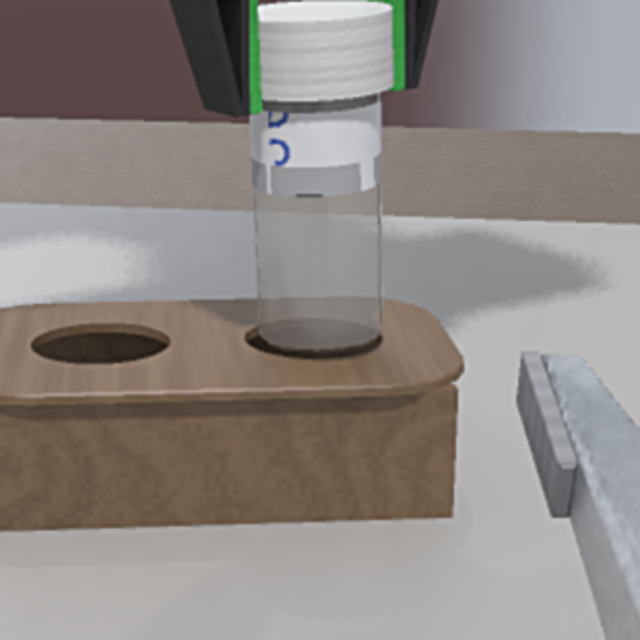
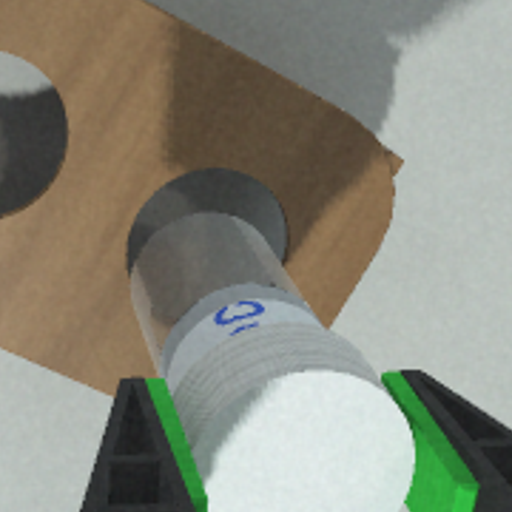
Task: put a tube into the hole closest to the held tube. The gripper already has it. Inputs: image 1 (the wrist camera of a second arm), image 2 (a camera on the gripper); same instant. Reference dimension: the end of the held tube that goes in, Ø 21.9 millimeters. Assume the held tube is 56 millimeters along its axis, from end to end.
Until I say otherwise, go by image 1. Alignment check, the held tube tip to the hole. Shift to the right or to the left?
left
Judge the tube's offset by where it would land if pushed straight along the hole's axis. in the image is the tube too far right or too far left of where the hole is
too far right
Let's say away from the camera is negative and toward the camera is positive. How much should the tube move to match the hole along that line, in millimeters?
-4.0 mm
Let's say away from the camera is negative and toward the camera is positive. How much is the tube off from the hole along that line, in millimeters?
+4.0 mm
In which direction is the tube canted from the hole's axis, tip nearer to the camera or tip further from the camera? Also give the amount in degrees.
further, 2°
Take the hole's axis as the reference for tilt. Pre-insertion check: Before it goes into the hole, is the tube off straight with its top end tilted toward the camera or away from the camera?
Its top end is tilted 2° toward the camera.
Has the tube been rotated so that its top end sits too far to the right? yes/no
no
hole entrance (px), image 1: (313, 337)
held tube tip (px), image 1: (320, 334)
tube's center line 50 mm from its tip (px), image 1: (312, 48)
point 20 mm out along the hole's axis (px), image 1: (314, 228)
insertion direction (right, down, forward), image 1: [0.01, 0.95, 0.32]
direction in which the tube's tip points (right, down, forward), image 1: [0.05, 0.94, 0.35]
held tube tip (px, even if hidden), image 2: (202, 279)
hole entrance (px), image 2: (209, 249)
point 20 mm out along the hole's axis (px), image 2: (246, 302)
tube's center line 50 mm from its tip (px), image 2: (287, 450)
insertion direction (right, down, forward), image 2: [-0.10, -0.38, 0.92]
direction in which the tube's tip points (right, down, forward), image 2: [-0.05, -0.39, 0.92]
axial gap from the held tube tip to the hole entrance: 1.9 mm
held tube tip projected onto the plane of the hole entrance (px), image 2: (199, 275)
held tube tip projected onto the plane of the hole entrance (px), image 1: (320, 344)
